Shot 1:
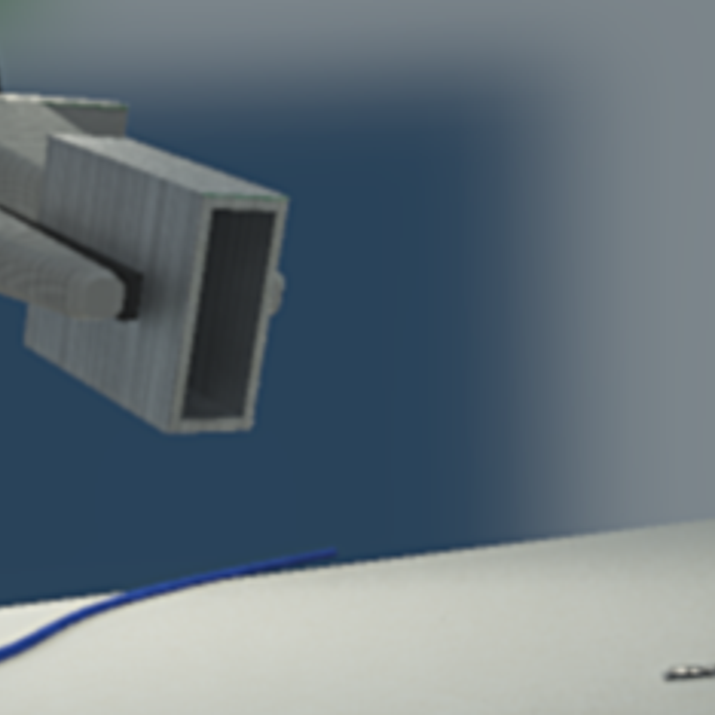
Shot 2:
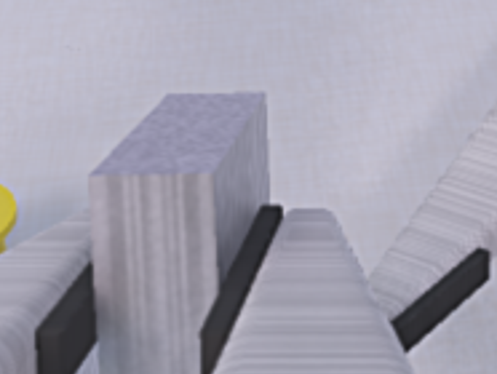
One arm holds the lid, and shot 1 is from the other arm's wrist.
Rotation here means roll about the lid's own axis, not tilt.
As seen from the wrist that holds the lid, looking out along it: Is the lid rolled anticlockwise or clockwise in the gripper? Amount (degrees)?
anticlockwise, 1 degree

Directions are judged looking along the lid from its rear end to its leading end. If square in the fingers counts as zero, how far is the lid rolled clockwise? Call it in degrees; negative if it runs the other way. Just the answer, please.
-1

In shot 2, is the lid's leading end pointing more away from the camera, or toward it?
away
